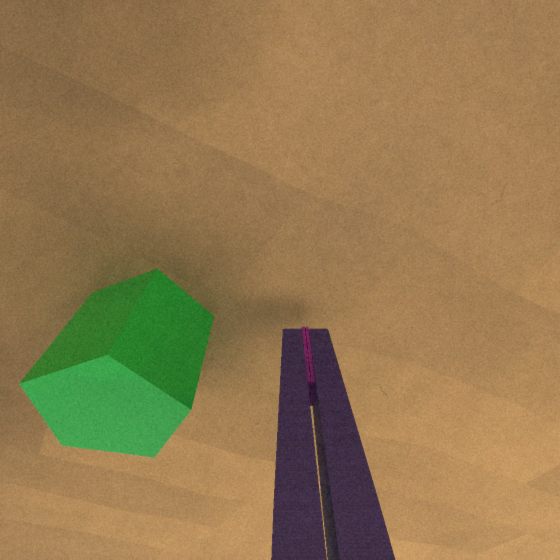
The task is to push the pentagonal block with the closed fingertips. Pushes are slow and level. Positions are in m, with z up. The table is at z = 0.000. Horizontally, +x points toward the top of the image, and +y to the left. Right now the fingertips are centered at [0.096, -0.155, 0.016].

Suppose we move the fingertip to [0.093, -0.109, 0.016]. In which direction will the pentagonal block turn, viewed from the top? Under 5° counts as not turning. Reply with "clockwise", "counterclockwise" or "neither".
neither

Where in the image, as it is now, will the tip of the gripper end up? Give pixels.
[178, 345]

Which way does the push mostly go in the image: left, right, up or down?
left

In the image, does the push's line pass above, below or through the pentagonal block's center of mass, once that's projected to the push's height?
Through it

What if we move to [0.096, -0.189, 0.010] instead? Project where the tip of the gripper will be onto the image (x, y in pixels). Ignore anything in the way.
[395, 326]

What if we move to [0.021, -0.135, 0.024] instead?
[256, 473]

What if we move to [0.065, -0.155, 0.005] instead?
[299, 374]

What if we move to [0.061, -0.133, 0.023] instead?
[247, 418]
